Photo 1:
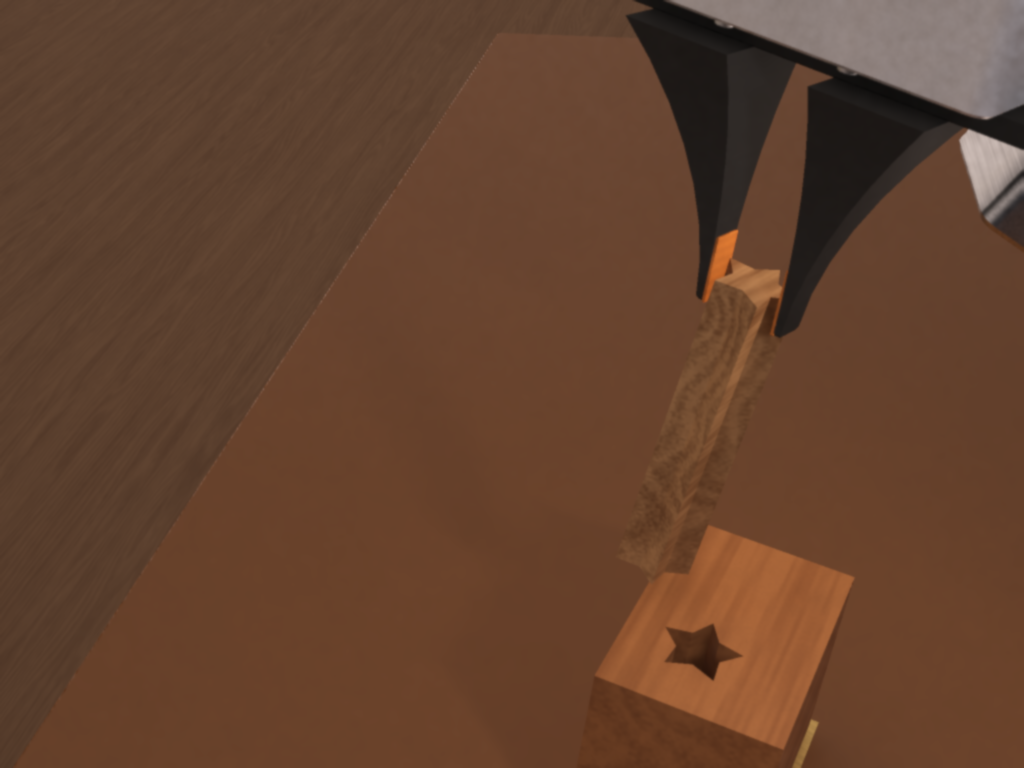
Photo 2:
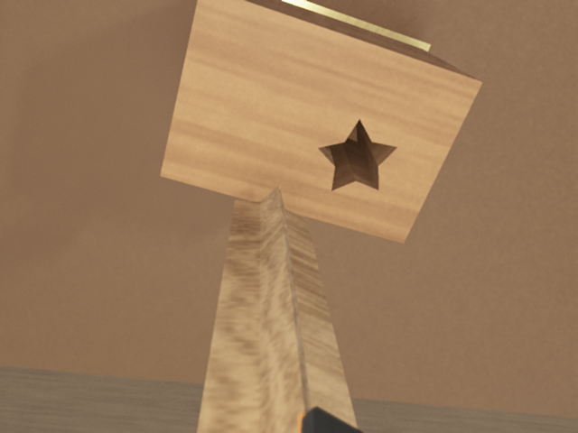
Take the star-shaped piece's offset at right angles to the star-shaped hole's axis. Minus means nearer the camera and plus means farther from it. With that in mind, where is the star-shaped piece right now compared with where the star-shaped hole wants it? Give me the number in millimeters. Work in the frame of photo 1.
+24 mm

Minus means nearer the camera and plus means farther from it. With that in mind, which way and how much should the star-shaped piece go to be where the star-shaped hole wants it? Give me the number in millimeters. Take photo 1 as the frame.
-24 mm

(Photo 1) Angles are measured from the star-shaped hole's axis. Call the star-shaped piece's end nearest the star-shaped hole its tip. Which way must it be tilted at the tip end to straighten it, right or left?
right

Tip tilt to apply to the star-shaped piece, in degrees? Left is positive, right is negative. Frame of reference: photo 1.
-7°

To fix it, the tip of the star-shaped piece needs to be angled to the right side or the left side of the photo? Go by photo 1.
It needs to be angled to the right side.

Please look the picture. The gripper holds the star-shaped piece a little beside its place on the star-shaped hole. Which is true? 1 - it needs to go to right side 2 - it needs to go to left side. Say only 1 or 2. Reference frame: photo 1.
1

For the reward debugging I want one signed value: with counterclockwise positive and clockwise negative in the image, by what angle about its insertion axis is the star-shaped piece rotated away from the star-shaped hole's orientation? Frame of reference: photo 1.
-17°

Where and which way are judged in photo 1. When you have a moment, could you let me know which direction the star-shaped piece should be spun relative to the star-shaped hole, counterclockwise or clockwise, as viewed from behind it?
Counterclockwise
